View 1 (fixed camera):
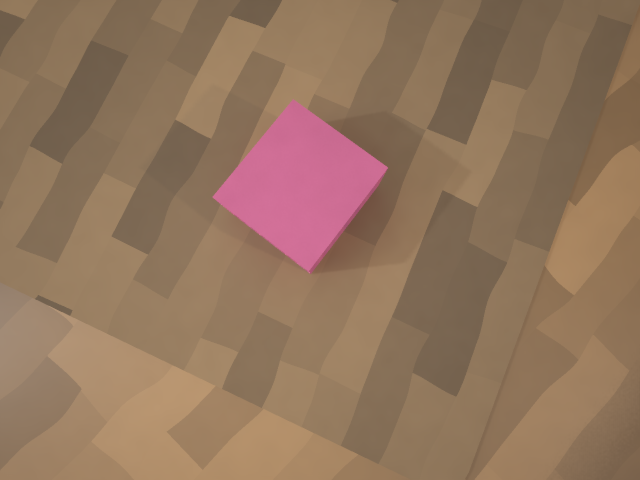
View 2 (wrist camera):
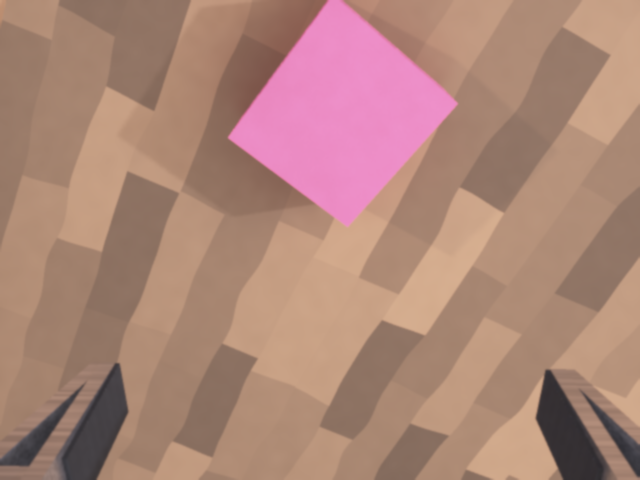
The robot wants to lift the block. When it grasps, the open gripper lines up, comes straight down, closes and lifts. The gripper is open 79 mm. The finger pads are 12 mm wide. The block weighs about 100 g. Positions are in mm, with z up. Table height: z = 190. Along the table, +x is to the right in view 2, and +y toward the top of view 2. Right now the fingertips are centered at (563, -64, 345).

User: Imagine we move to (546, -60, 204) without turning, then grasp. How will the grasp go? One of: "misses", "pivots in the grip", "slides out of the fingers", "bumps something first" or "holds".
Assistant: bumps something first

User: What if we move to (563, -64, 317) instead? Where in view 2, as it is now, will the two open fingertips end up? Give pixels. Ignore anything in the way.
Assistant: (163, 310) and (501, 315)

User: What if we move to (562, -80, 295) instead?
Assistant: (188, 315) and (469, 318)

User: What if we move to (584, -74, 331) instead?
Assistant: (245, 384) and (608, 390)

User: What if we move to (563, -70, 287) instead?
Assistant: (194, 273) and (470, 276)

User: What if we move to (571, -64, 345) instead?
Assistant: (167, 388) and (584, 394)

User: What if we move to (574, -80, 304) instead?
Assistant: (223, 336) and (520, 340)

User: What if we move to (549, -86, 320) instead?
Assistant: (112, 391) and (433, 396)

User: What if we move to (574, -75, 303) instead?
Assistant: (222, 317) and (522, 321)
